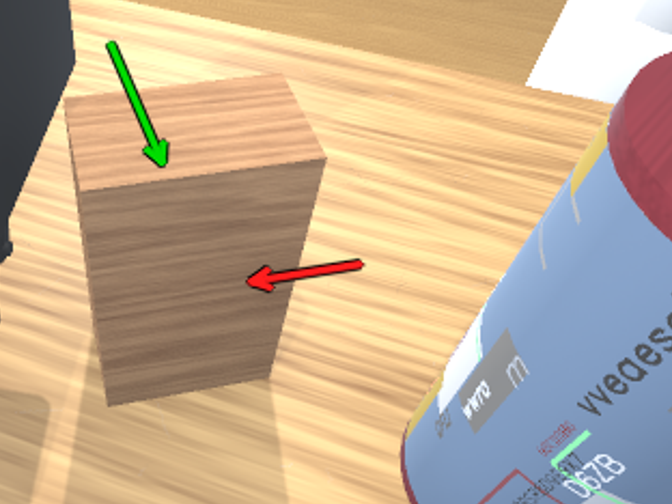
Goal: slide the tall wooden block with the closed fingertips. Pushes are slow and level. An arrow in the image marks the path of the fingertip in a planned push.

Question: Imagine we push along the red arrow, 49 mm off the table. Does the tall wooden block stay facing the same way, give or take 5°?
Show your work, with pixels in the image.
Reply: The push goes from [359, 264] to [251, 281].
In the image, it goes mostly left.
The center of mass is at [183, 261]. Projected to the push's height, it's at [183, 255].
The push's line passes below the center of mass.
Pushing left, below the center of mass, turns it clockwise.
Answer: No.
